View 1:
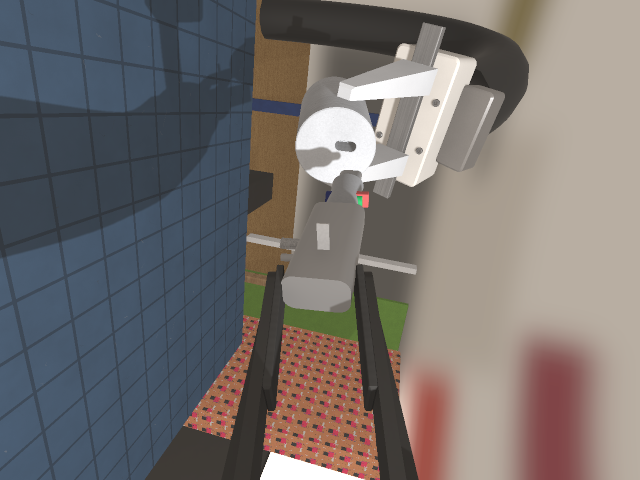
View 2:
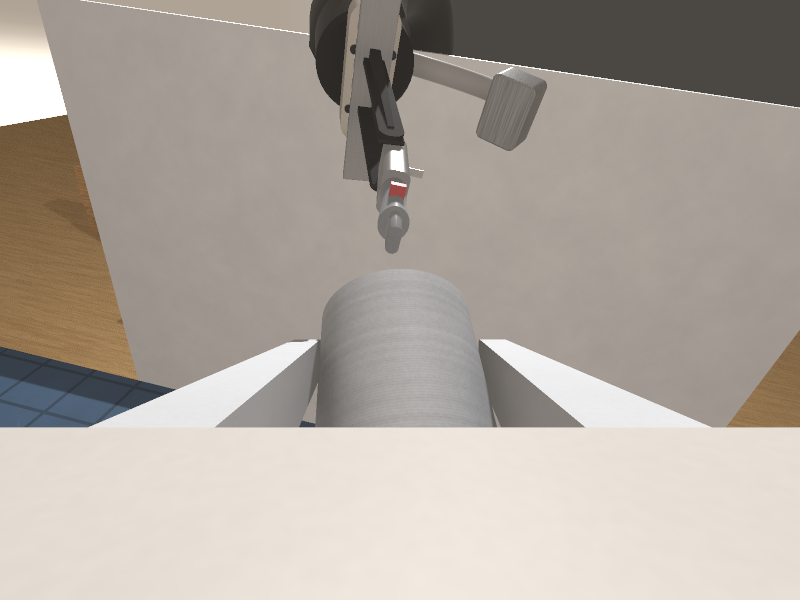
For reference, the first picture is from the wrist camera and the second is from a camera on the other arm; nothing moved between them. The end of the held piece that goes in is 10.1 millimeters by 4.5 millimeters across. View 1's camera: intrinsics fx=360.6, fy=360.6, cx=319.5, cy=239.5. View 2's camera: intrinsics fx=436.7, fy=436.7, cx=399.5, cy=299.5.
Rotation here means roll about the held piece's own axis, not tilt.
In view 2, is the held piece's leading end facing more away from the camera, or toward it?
Toward
